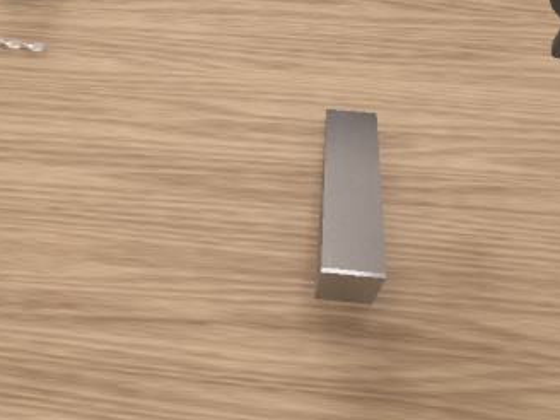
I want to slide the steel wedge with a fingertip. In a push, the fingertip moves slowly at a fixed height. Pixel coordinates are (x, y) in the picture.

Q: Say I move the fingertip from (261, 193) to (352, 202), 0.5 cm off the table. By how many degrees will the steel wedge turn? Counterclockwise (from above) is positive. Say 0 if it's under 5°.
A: -31

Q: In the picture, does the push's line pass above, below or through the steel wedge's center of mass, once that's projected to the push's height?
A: Above it

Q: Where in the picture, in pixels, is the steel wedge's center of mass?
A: (349, 217)

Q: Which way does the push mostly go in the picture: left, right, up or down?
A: right
